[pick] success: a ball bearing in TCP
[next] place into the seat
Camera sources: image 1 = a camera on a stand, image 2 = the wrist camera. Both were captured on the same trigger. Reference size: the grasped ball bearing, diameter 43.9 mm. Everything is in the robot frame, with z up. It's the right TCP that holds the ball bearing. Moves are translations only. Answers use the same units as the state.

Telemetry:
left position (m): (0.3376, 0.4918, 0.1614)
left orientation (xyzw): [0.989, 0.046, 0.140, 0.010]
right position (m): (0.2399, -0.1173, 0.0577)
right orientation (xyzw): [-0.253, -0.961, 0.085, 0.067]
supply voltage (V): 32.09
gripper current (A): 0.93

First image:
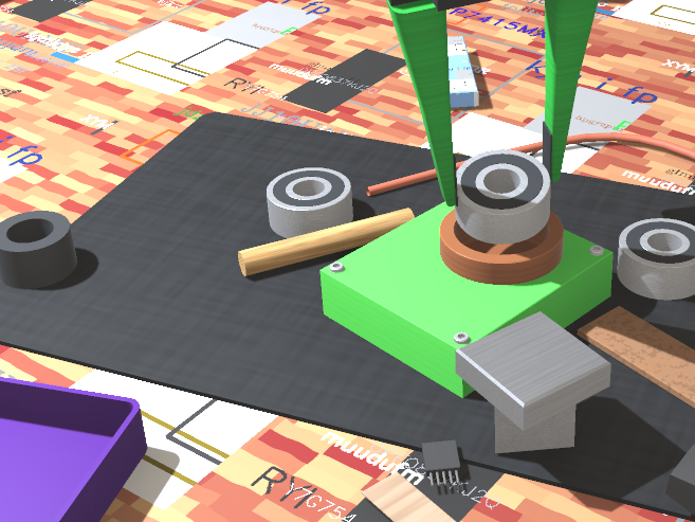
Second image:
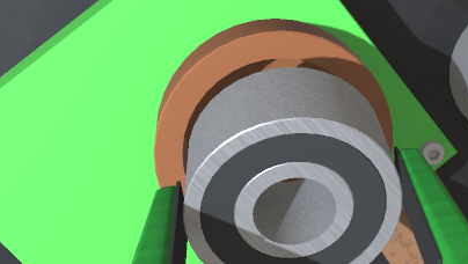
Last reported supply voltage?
32.09 V

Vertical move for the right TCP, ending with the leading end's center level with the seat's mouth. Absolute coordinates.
(0.2399, -0.1173, 0.0498)
